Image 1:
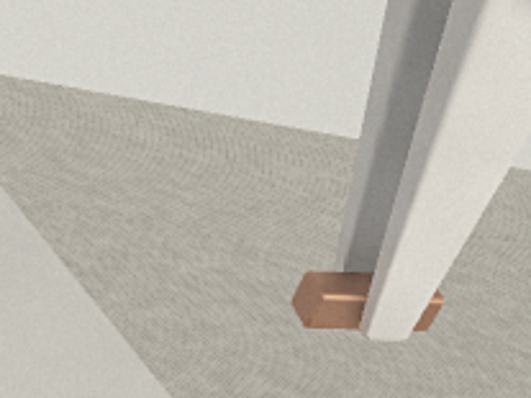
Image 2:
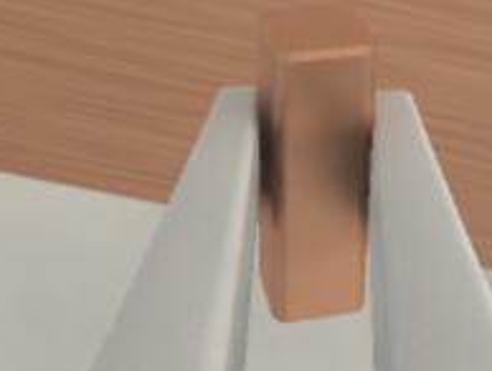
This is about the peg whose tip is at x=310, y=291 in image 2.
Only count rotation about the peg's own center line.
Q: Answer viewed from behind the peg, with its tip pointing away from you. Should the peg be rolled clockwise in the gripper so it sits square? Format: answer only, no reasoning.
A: Yes
